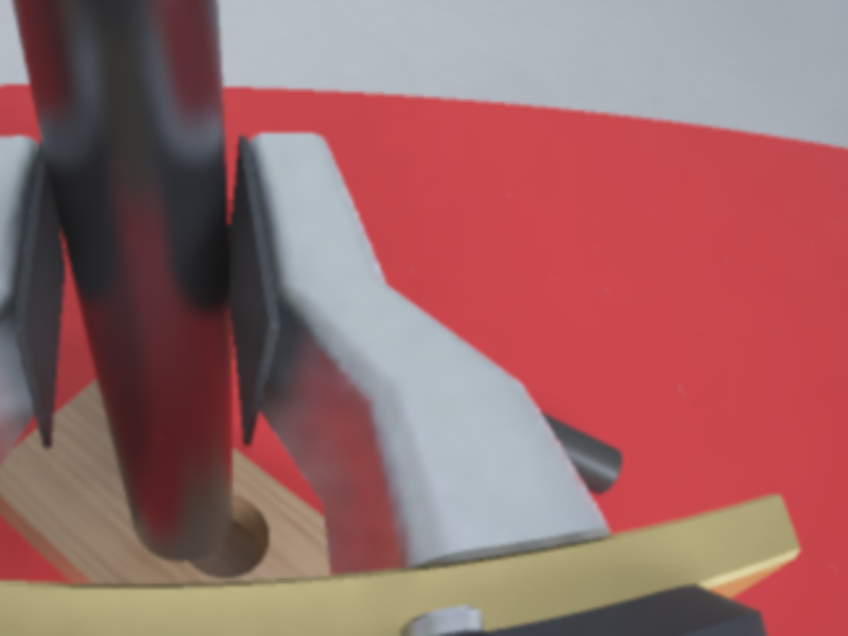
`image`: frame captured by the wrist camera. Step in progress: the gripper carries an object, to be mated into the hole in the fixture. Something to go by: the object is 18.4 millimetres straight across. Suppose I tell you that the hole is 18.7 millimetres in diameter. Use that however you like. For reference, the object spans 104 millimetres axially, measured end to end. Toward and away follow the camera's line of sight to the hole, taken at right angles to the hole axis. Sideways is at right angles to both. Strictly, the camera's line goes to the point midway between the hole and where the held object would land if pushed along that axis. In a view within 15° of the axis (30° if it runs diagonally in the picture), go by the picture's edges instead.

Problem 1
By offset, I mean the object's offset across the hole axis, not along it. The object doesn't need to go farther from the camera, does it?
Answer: Yes, it does.

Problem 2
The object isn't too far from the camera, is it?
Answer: No, it isn't.

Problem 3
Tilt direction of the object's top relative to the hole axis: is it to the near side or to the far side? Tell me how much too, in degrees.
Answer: 1 degree to the far side

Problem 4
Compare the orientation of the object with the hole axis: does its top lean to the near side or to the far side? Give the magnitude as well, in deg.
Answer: 1 degree to the far side
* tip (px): [182, 516]
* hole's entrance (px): [224, 534]
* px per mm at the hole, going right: 5.0
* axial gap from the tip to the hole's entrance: 12 mm
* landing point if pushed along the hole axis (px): [175, 539]
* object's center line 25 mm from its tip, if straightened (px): [201, 456]
